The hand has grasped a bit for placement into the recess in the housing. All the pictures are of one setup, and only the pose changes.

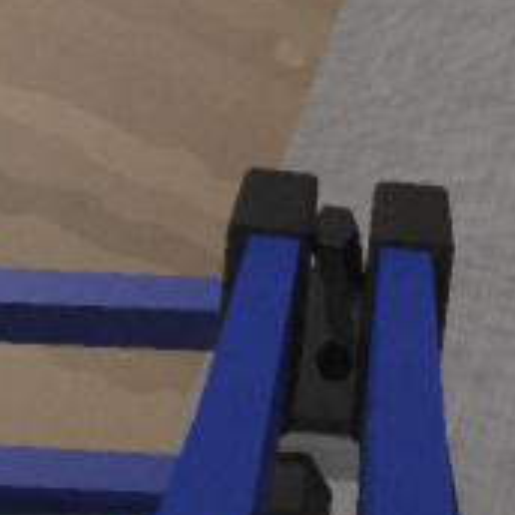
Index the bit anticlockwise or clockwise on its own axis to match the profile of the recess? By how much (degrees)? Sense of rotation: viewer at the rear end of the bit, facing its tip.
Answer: 5° anticlockwise
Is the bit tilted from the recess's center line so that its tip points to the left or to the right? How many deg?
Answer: 6° right
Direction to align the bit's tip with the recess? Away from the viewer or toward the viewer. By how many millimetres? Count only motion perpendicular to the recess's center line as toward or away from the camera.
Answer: 1 mm away
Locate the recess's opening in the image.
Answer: (335, 360)
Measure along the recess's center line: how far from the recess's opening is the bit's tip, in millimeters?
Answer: 19 mm

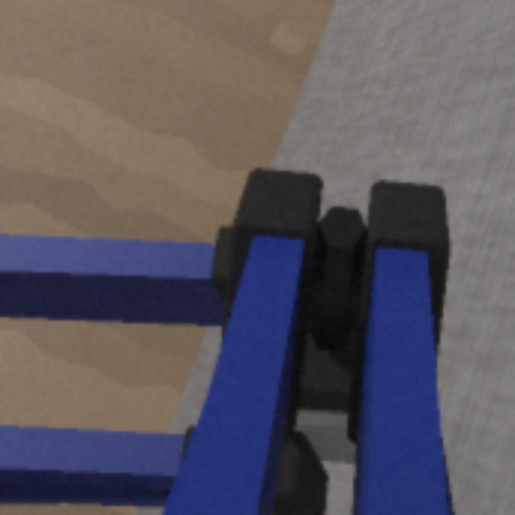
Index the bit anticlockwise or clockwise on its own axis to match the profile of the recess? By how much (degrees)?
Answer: 0°
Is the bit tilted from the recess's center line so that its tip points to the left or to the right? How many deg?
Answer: 0°
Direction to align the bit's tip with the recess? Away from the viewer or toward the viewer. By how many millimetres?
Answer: 0 mm
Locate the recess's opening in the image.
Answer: (331, 329)
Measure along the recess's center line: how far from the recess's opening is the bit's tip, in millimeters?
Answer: 1 mm

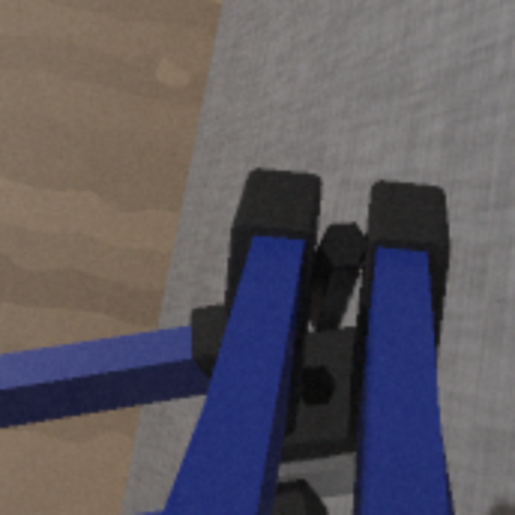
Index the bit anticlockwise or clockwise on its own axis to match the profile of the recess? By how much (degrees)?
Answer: 1° anticlockwise
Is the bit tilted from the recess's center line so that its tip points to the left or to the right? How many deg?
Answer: 2° left
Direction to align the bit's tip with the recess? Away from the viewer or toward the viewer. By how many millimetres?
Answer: 2 mm toward
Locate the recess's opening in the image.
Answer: (315, 385)
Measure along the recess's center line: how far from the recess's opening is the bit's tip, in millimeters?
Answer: 25 mm

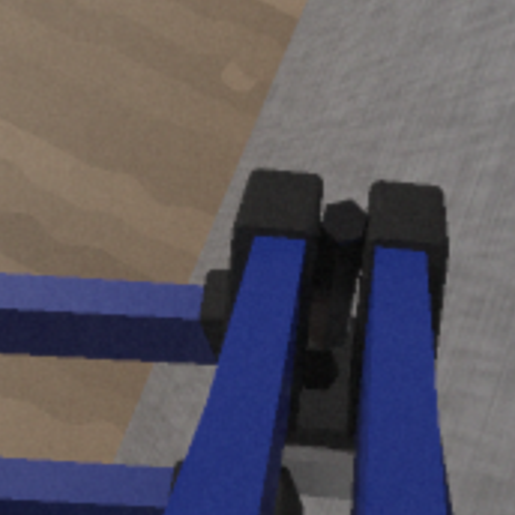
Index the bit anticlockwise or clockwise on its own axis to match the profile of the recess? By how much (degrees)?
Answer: 21° clockwise
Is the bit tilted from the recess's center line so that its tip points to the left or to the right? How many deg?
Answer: 2° right
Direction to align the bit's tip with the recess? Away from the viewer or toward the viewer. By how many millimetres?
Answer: 0 mm
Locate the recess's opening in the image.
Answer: (318, 369)
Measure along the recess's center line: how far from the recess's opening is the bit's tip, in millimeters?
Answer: 15 mm

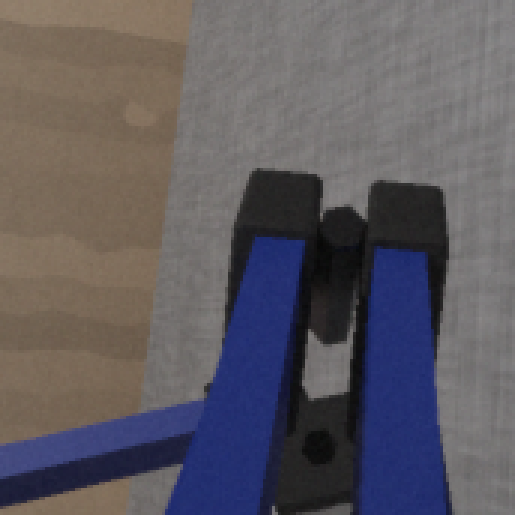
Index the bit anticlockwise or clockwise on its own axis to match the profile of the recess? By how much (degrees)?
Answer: 0°
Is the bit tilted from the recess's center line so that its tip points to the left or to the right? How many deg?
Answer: 0°
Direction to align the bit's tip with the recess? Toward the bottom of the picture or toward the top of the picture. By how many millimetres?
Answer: 0 mm
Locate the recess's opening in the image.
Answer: (319, 447)
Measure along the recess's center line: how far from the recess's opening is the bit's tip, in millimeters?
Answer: Can't tell exactly from nearly end-on: probably 44 to 67 mm. A side view would help.

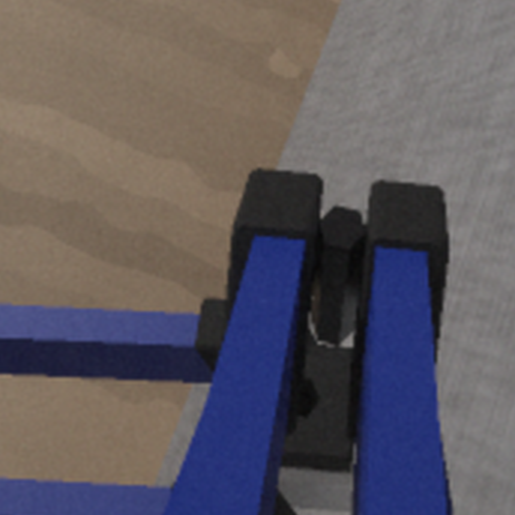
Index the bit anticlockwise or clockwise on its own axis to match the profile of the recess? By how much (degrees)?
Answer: 9° anticlockwise
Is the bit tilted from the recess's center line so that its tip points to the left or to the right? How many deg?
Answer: 0°
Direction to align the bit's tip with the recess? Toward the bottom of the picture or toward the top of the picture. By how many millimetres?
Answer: 1 mm down
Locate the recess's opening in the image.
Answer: (298, 397)
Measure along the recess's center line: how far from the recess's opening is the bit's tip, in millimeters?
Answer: Can't tell exactly from nearly end-on: probably 15 to 35 mm. A side view would help.

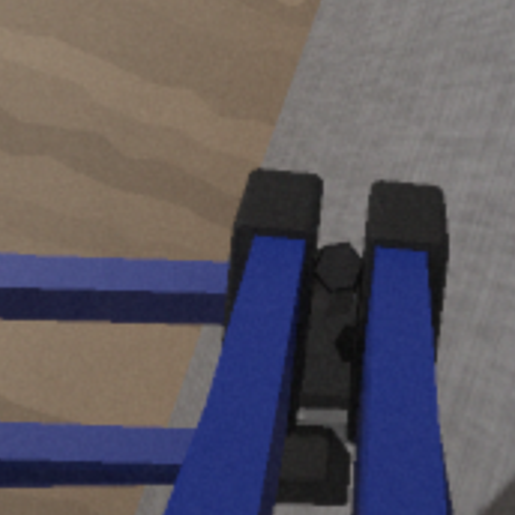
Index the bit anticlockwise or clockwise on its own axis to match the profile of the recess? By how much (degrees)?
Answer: 13° clockwise
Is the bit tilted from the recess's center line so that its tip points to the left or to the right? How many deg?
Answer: 1° right
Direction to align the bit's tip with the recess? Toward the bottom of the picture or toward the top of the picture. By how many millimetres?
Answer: 2 mm up
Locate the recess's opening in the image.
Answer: (354, 344)
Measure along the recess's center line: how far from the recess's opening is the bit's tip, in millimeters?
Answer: Can't tell exactly from nearly end-on: probably 16 to 36 mm. A side view would help.
